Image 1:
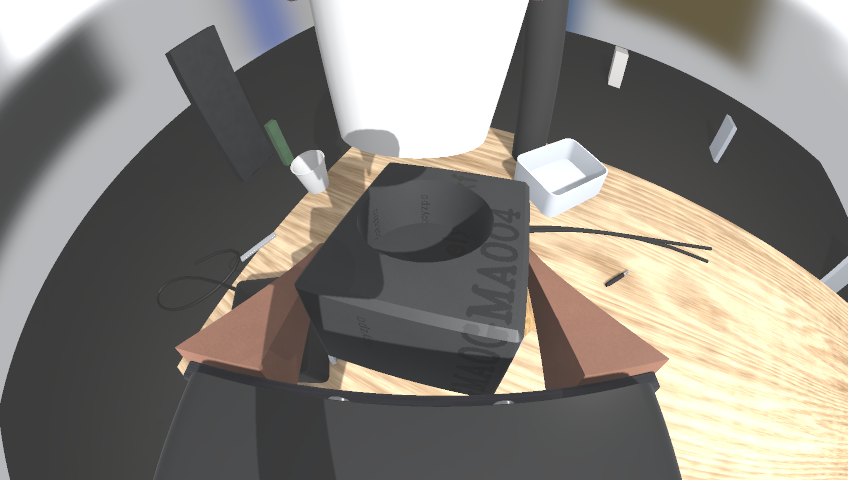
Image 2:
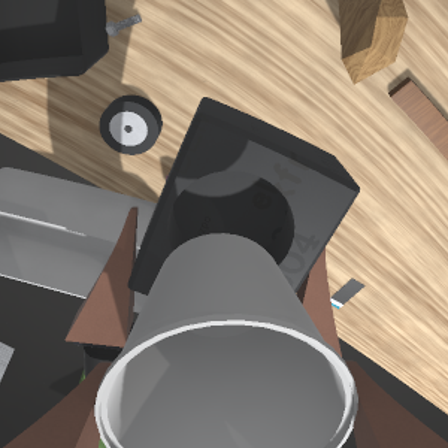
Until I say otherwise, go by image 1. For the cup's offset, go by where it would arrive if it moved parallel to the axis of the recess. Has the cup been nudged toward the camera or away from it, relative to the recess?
Toward it
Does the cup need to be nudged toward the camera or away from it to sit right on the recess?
Away from it
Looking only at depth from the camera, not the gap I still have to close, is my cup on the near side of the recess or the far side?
It's on the near side.
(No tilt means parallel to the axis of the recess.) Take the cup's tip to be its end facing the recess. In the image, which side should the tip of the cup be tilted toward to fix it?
Right
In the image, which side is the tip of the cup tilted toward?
Left
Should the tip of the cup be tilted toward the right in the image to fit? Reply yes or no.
yes
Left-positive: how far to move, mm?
-3.5 mm
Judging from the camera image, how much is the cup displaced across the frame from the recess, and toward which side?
3.5 mm toward the left
